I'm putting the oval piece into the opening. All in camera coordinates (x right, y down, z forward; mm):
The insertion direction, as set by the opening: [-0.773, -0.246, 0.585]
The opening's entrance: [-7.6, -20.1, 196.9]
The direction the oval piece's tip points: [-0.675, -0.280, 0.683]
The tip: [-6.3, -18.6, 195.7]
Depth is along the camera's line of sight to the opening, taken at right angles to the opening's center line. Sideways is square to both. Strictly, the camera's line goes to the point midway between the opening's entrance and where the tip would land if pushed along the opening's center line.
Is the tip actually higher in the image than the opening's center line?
no
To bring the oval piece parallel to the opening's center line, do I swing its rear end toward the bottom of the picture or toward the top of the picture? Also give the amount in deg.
up, 3 degrees
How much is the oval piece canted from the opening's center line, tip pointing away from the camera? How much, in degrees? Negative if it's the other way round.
8
